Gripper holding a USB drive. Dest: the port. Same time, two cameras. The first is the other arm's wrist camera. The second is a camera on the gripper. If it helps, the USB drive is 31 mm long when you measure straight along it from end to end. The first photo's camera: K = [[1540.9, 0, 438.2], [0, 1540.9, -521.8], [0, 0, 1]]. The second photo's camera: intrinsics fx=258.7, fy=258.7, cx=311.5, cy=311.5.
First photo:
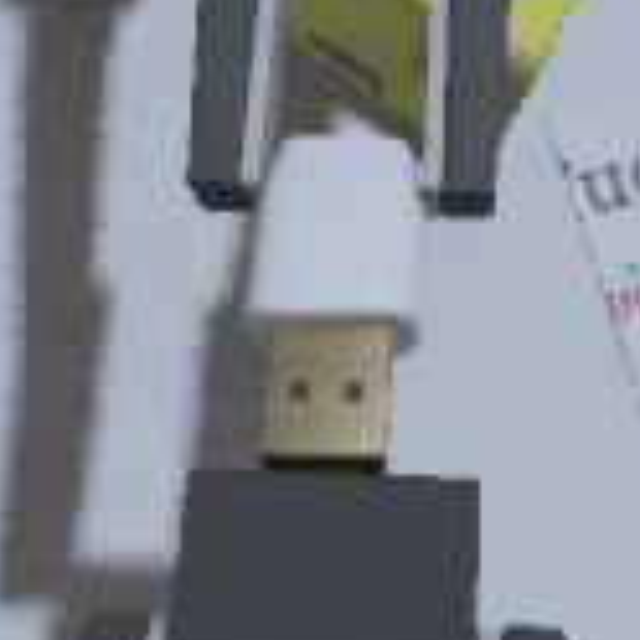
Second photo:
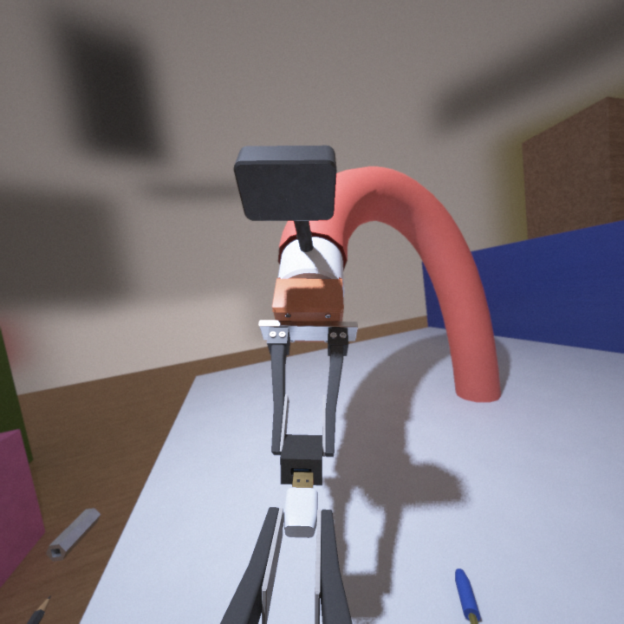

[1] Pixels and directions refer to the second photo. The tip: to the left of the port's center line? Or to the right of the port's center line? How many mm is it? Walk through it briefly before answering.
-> Tip at x=303, y=474, port at x=301, y=472
Gap along the axis ≈ 2.3 mm
Pushed straight in, it lands at x=303, y=472
Its miss has a component of 2.6 px to the right
Scale that way ≈ 1.62 px/mm
Offset = 2.6 / 1.62 = 1.6 mm
=> 1.6 mm right

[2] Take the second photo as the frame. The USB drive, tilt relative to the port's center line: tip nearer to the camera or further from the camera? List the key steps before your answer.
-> Tip at x=303, y=474
30 mm back along its center line: x=299, y=529
If it were straight, that would be at x=299, y=522
The difference has a component of 7.8 px further from the camera
At about 1.73 px/mm, that's 7.8 / 1.73 = 4.5 mm
Its tail end leans asin(4.5 / 30) = 9° that way, so its tip points nearer to the camera
=> nearer
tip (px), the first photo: x=323, y=467
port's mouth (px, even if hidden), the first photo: x=338, y=496
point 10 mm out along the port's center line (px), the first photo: x=346, y=377
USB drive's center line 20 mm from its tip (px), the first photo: x=339, y=256
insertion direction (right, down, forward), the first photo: [-0.03, 0.71, -0.71]
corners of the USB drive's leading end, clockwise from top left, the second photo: x=293, y=471, x=313, y=472, x=313, y=478, x=293, y=477
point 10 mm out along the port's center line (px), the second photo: x=299, y=485
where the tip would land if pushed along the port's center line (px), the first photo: x=321, y=495
